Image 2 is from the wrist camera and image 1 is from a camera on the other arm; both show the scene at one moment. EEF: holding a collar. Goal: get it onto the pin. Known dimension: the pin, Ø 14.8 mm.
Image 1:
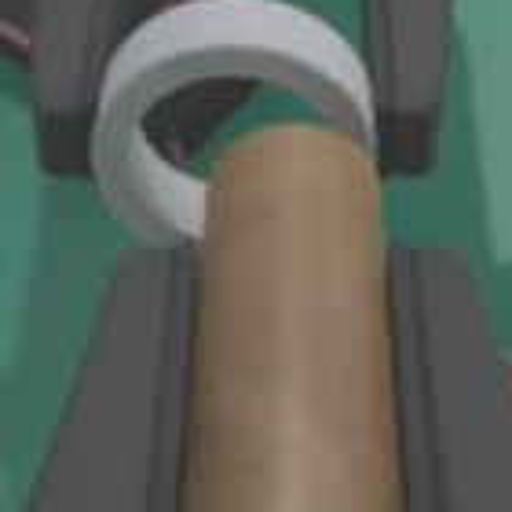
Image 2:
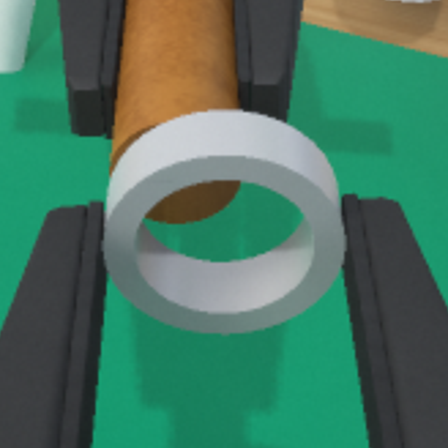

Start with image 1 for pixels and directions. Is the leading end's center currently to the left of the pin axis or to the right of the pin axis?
left
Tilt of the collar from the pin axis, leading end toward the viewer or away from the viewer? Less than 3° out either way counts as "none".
none
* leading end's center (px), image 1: [233, 161]
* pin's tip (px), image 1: [292, 193]
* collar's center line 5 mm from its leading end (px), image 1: [235, 124]
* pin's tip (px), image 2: [176, 174]
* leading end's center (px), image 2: [222, 199]
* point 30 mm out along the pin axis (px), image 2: [170, 412]
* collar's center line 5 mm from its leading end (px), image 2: [223, 233]
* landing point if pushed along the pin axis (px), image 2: [222, 173]
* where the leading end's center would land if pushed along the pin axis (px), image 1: [232, 193]
